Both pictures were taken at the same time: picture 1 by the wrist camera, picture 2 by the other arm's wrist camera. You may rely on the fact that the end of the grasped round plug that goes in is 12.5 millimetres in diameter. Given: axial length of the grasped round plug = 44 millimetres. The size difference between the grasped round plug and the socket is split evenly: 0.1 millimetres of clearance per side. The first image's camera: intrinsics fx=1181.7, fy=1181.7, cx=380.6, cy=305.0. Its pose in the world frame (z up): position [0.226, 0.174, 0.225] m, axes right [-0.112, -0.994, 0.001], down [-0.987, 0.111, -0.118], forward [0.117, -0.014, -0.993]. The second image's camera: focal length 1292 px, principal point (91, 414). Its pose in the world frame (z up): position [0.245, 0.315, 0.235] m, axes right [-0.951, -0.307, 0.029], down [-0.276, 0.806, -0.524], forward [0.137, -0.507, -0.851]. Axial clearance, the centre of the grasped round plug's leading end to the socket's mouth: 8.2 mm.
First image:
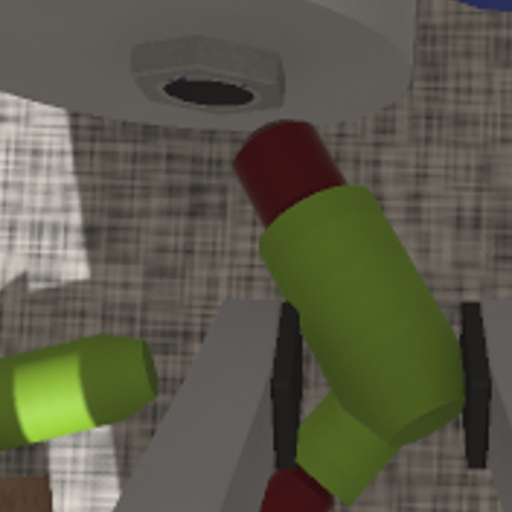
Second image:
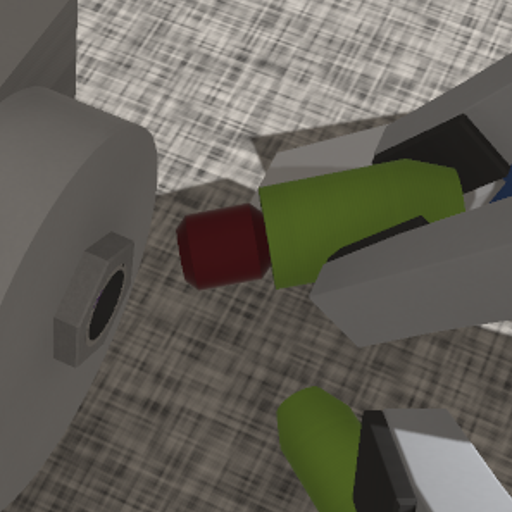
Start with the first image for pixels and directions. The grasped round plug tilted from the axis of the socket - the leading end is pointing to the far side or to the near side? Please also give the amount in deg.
Far side, 20°

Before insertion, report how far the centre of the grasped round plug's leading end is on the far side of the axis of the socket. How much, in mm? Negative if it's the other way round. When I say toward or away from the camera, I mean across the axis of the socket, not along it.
-8.7
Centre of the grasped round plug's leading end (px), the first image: (269, 140)
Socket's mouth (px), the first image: (209, 93)
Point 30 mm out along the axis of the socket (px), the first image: (193, 304)
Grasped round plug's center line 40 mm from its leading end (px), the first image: (411, 394)
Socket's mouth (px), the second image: (106, 305)
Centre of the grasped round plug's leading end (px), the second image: (180, 255)
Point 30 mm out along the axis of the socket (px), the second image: (273, 378)
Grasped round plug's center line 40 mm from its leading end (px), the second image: (430, 207)
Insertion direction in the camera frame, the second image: [-0.89, -0.41, 0.22]
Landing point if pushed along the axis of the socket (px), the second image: (135, 235)
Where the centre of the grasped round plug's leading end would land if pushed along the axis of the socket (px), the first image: (273, 80)

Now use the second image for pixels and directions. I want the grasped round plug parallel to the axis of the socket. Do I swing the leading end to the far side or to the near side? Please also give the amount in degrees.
Far side, 8°
